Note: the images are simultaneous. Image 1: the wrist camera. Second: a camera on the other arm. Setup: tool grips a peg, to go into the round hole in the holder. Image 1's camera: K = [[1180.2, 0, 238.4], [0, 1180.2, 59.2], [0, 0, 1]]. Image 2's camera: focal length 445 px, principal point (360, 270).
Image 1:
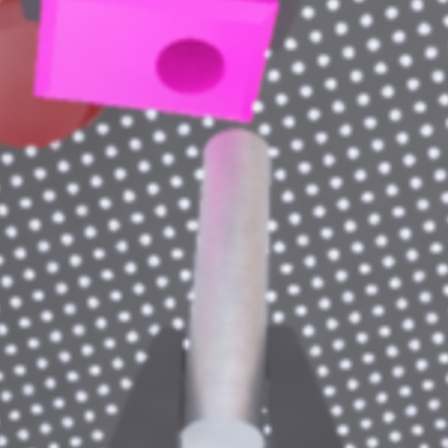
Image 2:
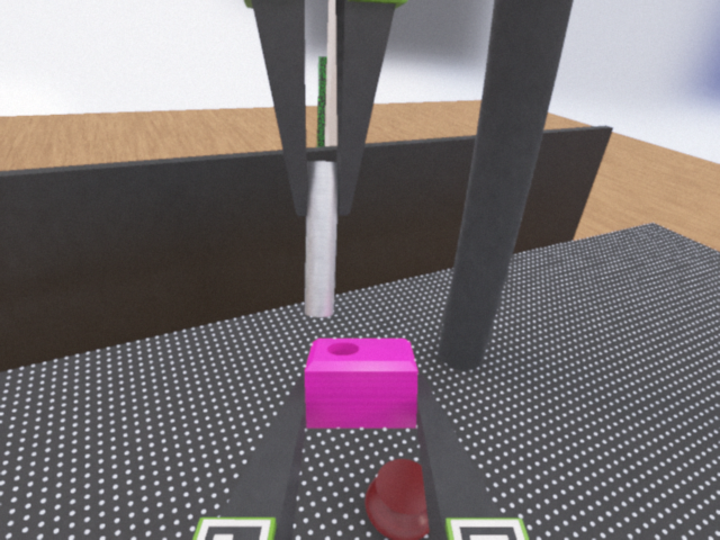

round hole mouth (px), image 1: (190, 66)
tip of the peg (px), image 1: (237, 154)
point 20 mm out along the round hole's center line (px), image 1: (188, 144)
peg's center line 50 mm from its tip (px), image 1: (223, 412)
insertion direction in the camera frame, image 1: [-0.02, -0.59, 0.81]
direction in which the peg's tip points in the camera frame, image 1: [0.04, -0.61, 0.79]
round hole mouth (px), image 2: (343, 348)
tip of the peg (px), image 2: (319, 312)
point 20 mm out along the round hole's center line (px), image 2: (342, 295)
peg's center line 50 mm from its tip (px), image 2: (323, 175)
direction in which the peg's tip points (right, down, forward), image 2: [-0.05, 0.98, 0.19]
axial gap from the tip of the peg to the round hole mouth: 10.7 mm
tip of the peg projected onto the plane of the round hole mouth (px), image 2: (319, 339)
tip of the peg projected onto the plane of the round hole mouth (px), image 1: (236, 113)
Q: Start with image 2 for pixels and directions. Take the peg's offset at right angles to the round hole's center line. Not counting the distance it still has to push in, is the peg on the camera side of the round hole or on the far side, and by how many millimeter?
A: On the far side, 9.3 mm.
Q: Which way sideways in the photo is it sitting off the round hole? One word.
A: left
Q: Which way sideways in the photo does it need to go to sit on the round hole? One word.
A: right
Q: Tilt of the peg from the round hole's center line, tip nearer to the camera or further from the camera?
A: nearer
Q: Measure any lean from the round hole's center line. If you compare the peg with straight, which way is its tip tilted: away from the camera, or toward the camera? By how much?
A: Toward the camera, 2 degrees
